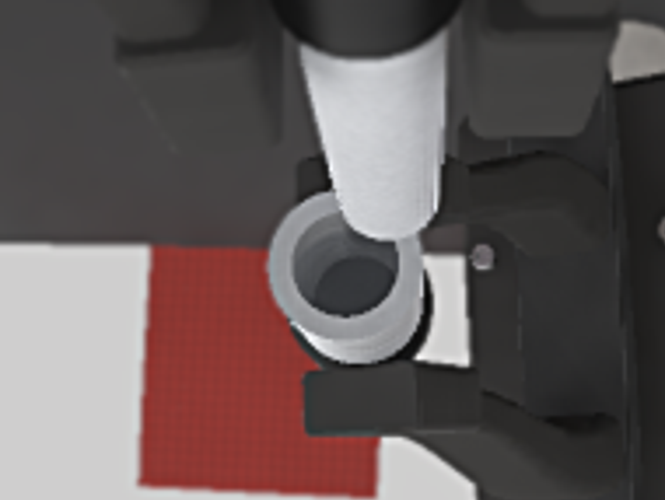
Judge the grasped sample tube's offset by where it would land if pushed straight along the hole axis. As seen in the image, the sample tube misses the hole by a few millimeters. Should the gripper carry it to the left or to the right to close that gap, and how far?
To the left, 4.6 mm
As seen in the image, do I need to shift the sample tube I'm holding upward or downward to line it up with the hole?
downward
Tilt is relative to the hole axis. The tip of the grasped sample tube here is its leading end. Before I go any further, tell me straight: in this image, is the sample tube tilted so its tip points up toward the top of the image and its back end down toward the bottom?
No
